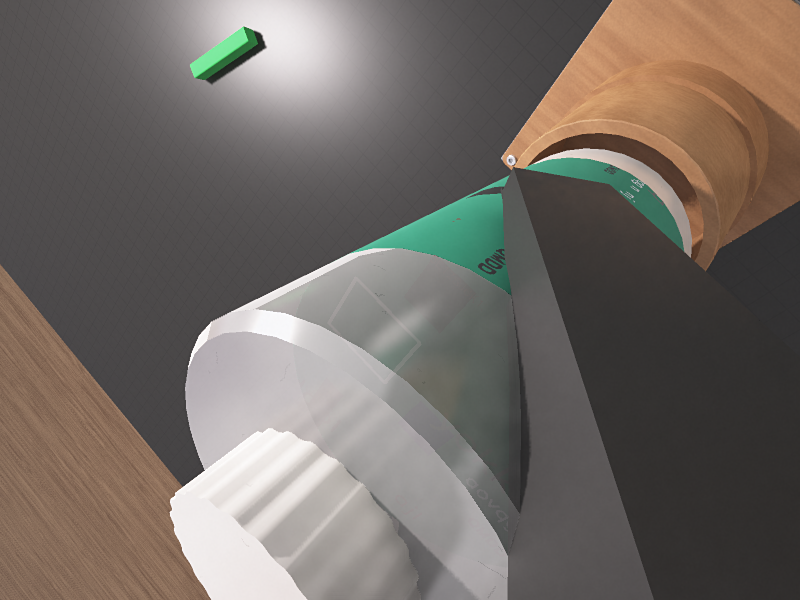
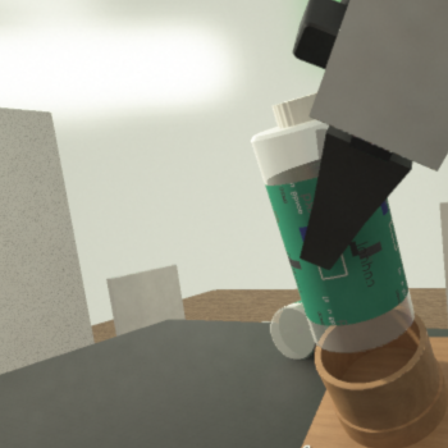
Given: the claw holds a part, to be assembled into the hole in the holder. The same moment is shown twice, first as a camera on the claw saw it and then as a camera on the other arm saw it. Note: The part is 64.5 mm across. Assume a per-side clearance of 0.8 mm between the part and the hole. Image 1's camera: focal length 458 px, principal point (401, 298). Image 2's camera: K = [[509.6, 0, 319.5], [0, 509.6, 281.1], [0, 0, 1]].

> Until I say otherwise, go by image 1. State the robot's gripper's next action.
Tilt the part's back end 15° away from the camera, pivoting on its leading end. Shift the part 0.7 mm left. Then slide it straight in.
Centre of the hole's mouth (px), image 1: (596, 224)
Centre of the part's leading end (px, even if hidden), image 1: (581, 245)
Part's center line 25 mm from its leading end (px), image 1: (558, 270)
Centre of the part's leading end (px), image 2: (363, 327)
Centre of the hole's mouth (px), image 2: (369, 343)
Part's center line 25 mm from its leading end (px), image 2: (354, 291)
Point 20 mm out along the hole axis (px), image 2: (360, 320)
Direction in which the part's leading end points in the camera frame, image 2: [0.27, 0.90, 0.34]
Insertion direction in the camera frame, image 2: [0.33, 0.76, 0.56]
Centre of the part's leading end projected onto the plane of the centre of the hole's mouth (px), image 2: (370, 342)
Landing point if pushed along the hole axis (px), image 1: (598, 225)
